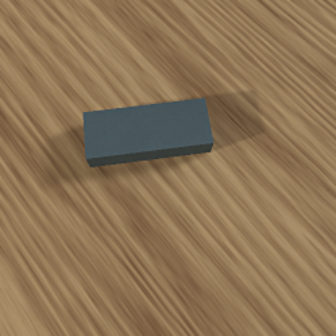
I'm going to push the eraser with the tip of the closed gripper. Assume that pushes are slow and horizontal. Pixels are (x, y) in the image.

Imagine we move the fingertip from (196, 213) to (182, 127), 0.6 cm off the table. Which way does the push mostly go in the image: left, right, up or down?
up

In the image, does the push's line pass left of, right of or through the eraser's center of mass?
Right of it

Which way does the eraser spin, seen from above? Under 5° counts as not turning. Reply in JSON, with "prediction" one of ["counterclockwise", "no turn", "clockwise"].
{"prediction": "counterclockwise"}
